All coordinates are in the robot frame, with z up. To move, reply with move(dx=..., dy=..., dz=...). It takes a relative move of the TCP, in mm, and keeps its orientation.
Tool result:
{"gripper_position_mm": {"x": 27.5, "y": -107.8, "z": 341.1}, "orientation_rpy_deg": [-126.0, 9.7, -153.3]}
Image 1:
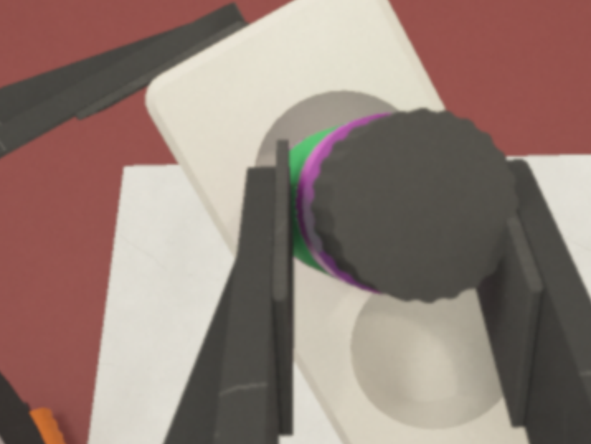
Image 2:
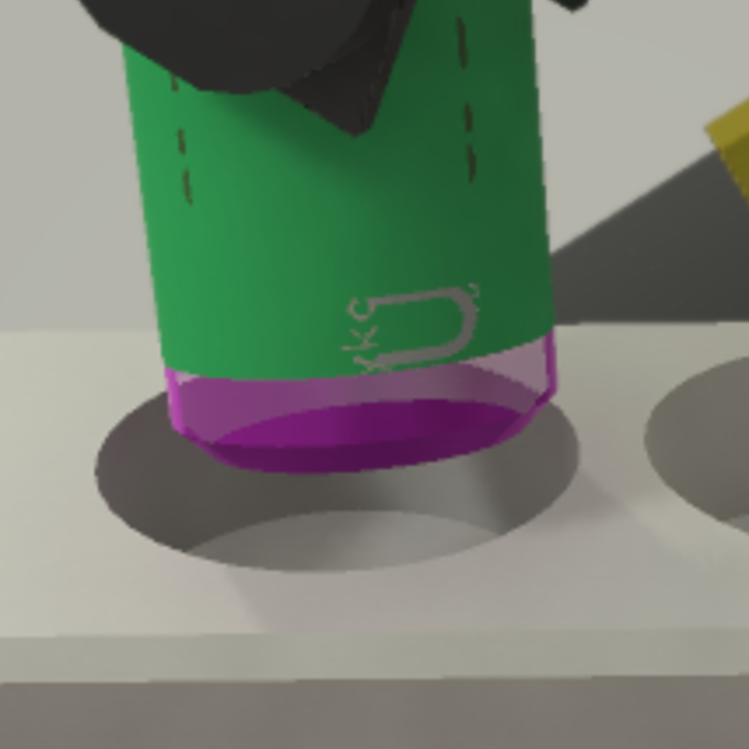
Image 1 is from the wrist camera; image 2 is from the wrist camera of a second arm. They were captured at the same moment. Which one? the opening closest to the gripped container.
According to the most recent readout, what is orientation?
[-126.0, 9.7, -153.3]
